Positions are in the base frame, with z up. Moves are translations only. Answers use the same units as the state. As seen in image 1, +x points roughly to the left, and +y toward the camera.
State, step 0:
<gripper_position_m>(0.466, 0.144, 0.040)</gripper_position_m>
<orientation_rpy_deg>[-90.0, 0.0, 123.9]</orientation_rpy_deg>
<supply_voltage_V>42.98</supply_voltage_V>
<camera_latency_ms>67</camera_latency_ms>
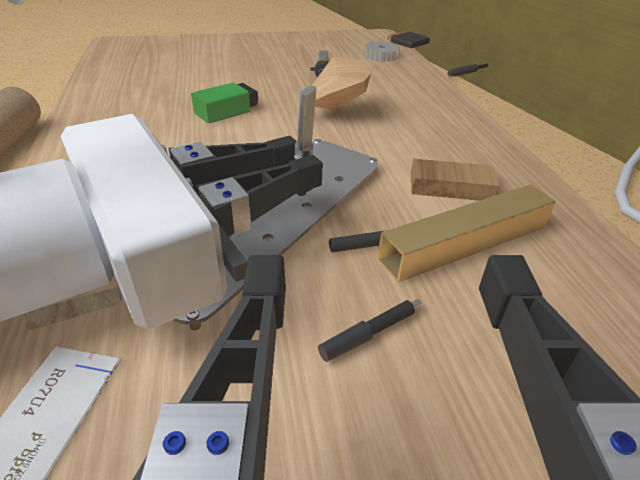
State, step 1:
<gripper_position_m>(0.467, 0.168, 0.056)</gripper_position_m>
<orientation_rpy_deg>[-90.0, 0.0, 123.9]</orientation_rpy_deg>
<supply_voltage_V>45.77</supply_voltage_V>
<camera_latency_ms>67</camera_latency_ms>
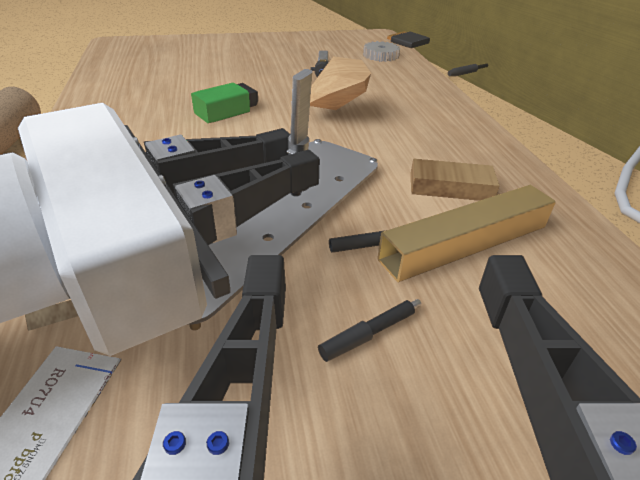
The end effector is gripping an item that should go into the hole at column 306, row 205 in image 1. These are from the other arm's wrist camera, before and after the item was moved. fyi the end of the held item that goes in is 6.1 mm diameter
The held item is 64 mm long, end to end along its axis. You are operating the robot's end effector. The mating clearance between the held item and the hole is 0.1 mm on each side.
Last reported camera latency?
67 ms

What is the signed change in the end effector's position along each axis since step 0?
(0.001, 0.024, 0.016)
